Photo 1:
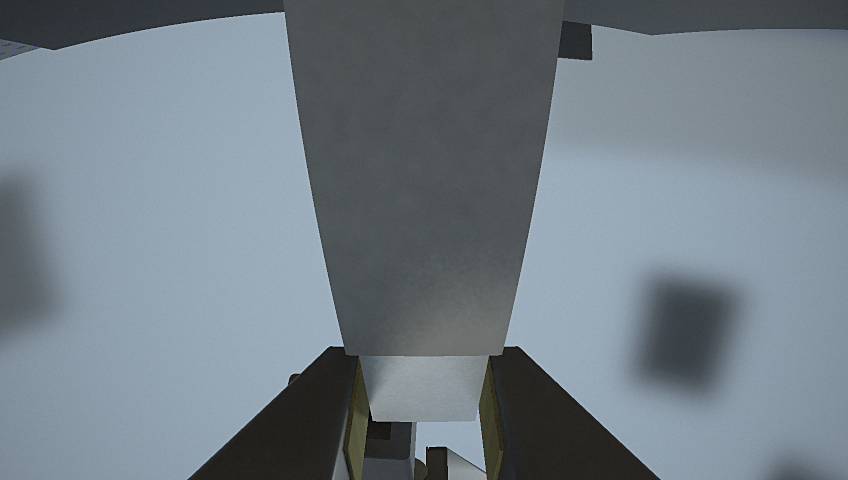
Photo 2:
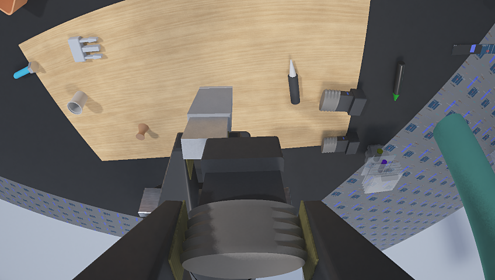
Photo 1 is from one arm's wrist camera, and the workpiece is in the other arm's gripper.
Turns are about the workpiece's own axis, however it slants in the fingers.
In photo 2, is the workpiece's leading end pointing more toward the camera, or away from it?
Away
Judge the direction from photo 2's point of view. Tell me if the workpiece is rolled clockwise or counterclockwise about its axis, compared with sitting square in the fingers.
Counterclockwise
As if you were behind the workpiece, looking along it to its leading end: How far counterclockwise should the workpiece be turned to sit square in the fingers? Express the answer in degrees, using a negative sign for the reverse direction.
-2
